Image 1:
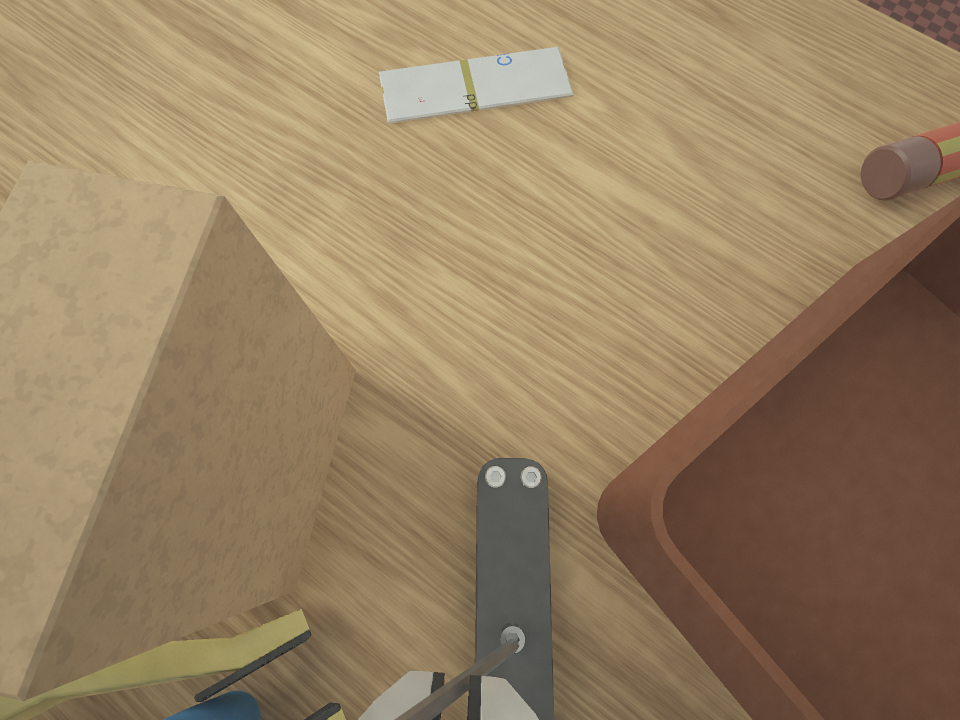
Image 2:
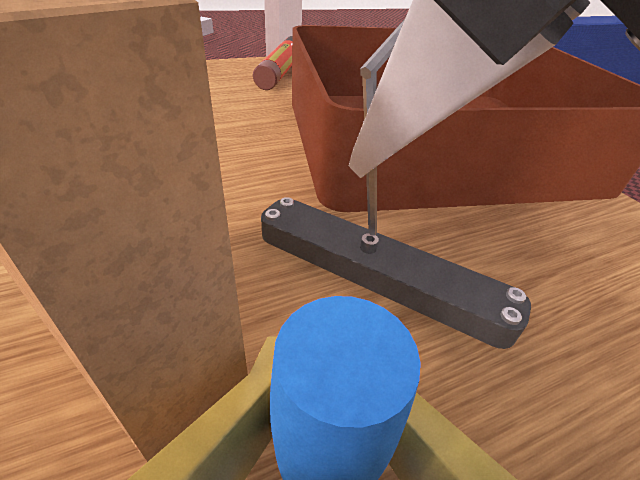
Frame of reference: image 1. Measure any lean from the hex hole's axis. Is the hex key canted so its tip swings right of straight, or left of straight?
Right
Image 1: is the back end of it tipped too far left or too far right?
left
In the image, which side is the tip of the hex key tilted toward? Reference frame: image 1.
Right
